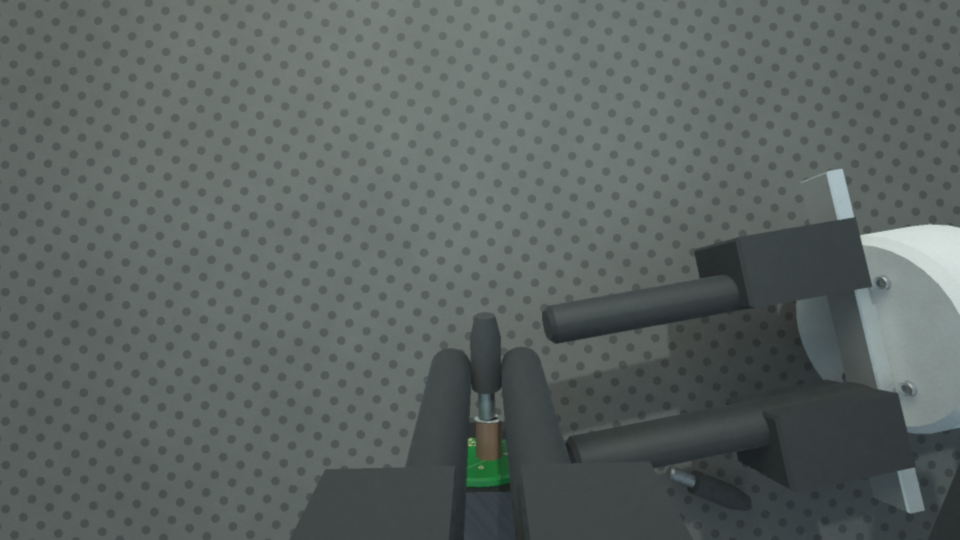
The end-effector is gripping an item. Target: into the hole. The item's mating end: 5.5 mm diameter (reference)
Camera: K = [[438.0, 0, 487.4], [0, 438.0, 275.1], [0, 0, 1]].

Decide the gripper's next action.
Tilt the item's tail end 16° to the far side, pivoting on its tip. Move the item 1 mm right and 1 mm to the far side. Then push it straight in.
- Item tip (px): (487, 417)
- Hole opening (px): (488, 418)
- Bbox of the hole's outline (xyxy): [479, 415, 498, 421]
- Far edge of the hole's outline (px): (488, 415)
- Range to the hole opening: 15.0 cm
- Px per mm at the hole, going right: 3.1
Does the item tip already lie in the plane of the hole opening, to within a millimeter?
Yes
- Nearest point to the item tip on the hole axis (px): (488, 416)
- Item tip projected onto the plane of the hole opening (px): (487, 419)
